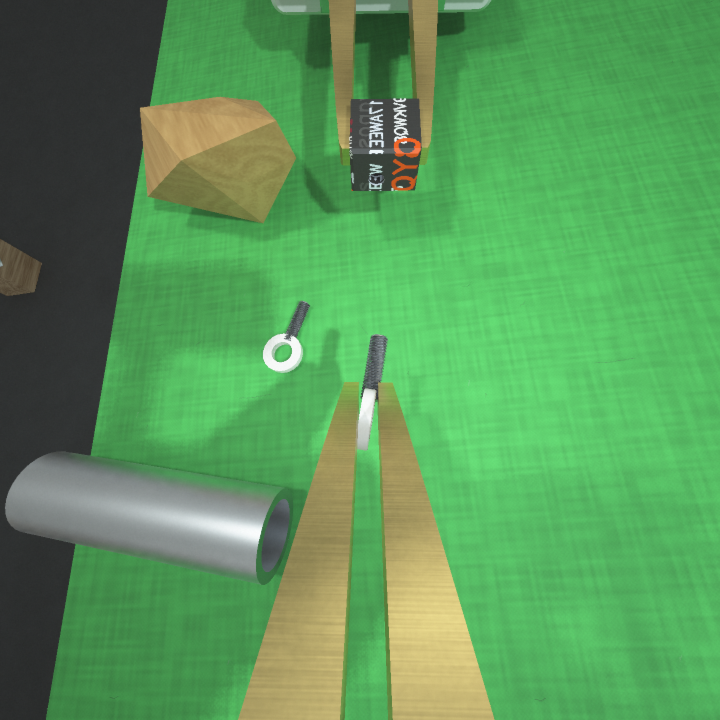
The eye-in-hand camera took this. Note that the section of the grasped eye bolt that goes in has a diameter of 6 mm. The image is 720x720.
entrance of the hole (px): [376, 179]
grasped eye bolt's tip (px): [379, 337]
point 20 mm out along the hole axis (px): [376, 221]
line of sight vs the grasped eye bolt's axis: 68°
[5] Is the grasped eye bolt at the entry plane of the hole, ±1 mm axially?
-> no
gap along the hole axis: 68 mm
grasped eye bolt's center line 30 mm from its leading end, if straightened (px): [379, 430]
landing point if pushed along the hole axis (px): [378, 172]
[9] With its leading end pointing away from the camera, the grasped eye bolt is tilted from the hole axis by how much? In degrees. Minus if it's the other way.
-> 0
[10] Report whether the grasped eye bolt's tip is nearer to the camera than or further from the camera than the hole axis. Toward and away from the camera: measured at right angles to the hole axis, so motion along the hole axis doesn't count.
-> nearer
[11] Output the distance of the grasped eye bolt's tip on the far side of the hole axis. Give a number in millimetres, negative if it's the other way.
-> -3
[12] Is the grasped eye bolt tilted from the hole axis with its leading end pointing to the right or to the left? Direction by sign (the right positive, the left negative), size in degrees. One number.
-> 9
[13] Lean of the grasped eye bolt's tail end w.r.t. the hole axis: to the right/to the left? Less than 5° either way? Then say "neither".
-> left
